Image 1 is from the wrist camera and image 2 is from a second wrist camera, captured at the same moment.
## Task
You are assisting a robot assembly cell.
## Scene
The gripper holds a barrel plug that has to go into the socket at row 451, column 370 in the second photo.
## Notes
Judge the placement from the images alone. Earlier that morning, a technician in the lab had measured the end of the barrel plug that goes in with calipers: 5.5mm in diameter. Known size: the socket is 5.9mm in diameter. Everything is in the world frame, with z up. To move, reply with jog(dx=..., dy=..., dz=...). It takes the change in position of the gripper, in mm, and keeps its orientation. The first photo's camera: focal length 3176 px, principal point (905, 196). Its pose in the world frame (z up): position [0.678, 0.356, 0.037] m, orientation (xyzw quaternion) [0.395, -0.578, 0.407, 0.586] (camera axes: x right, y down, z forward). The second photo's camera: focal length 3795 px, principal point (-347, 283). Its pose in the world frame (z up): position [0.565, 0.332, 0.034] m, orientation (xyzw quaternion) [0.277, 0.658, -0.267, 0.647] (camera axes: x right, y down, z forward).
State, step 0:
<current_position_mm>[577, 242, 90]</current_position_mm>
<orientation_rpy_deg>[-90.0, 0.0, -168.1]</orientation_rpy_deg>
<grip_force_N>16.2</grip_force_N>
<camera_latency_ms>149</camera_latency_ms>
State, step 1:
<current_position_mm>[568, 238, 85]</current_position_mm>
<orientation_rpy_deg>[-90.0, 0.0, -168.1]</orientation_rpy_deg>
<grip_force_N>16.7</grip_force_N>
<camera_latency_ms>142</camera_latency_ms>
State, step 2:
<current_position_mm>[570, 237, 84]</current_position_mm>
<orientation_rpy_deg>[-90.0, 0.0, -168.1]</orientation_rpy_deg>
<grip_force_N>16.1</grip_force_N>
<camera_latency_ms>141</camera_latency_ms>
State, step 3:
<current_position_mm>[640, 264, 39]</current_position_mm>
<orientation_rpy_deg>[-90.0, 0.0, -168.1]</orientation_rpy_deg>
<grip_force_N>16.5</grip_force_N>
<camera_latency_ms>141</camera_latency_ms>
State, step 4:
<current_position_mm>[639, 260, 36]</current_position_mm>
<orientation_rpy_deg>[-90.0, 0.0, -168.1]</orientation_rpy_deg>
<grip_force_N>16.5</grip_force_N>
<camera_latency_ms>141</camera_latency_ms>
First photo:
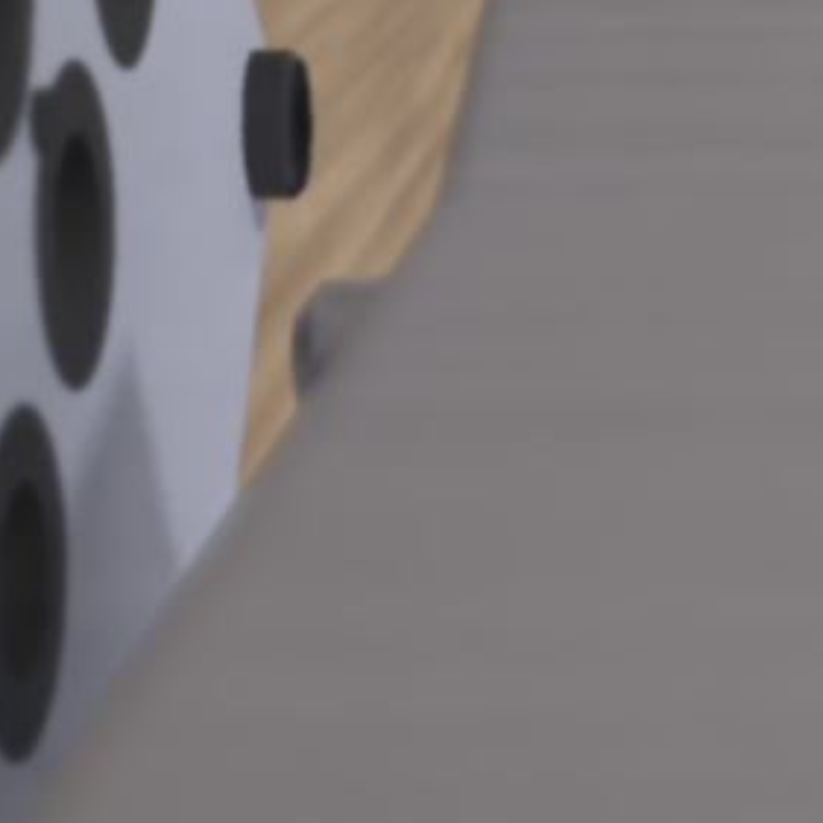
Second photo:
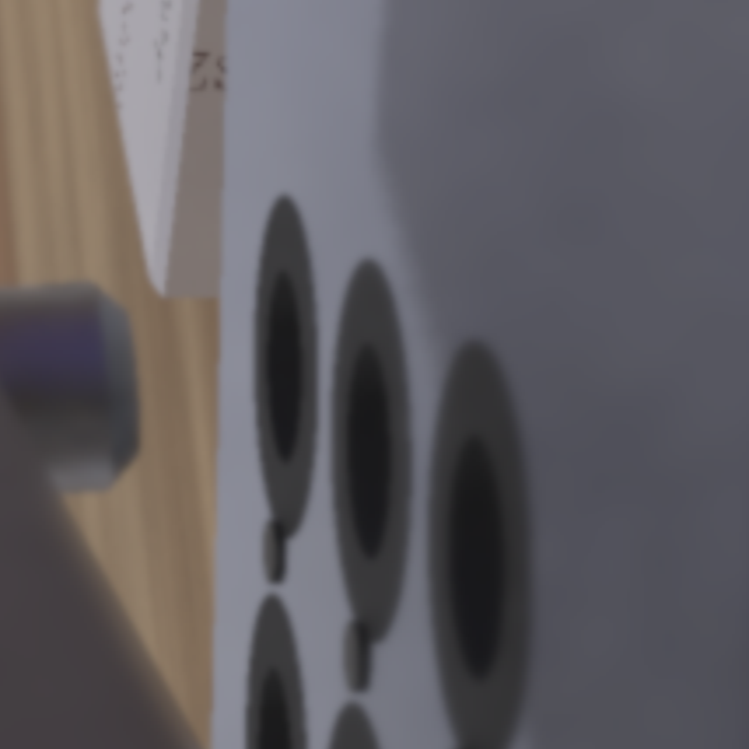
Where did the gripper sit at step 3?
[640, 264, 39]

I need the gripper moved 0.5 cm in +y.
jog(dx=0, dy=5, dz=0)

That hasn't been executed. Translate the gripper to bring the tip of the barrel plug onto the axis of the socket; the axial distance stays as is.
jog(dx=4, dy=-2, dz=0)
